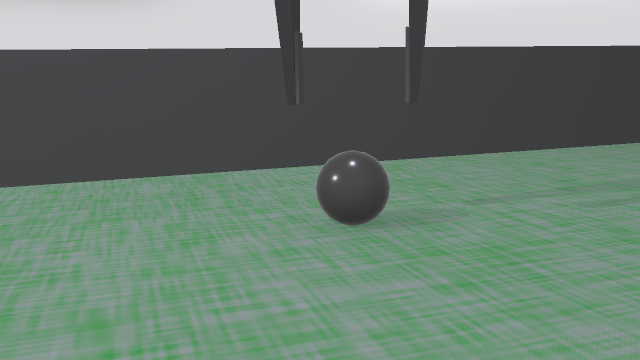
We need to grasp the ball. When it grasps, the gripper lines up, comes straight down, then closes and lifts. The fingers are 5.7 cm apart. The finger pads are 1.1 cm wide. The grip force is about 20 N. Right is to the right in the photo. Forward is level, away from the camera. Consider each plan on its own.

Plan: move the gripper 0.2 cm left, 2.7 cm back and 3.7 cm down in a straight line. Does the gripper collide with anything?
No

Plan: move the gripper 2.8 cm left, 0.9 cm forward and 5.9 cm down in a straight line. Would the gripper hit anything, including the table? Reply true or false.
true

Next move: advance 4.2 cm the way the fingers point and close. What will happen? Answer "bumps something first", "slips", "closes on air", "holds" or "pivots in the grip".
holds

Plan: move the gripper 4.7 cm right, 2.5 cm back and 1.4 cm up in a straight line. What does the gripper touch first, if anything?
Nothing

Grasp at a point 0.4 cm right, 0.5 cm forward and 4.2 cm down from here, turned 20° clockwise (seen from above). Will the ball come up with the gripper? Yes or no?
Yes

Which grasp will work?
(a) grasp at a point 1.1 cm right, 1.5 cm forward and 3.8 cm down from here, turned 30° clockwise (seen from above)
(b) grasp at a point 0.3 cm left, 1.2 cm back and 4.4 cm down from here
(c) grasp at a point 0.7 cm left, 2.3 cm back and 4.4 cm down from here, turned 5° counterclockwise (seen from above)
(b)
